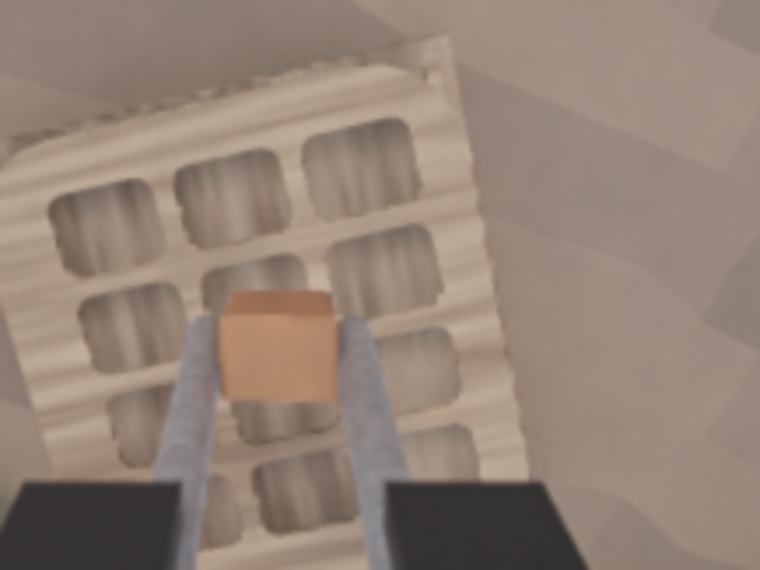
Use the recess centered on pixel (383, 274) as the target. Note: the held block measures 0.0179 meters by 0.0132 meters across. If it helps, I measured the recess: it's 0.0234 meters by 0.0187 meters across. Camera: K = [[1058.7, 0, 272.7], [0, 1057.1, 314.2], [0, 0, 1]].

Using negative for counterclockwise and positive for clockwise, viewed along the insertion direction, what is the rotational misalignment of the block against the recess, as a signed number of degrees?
+14°

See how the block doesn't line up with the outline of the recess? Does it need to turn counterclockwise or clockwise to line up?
counterclockwise

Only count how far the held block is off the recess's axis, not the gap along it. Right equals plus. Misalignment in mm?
-20.6 mm

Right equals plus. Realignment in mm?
20.6 mm

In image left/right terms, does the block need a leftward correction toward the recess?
No

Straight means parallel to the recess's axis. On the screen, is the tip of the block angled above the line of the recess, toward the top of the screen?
No
